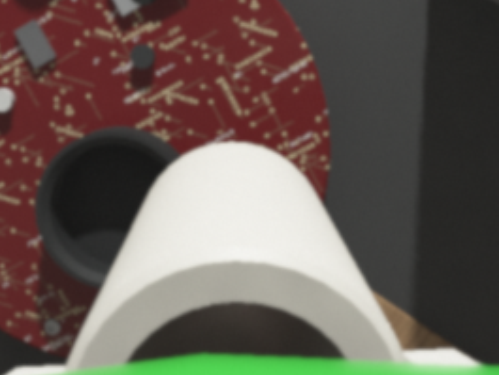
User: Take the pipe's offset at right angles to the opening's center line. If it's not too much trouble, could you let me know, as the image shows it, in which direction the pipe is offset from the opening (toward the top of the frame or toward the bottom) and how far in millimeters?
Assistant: Toward the top of the frame, 8 mm
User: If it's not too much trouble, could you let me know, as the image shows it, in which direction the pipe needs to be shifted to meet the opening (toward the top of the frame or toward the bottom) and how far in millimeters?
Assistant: Toward the bottom of the frame, 8 mm
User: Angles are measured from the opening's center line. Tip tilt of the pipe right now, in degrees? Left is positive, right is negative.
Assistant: +3°
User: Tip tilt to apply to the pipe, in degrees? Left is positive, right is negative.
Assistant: -3°
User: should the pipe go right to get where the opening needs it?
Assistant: no
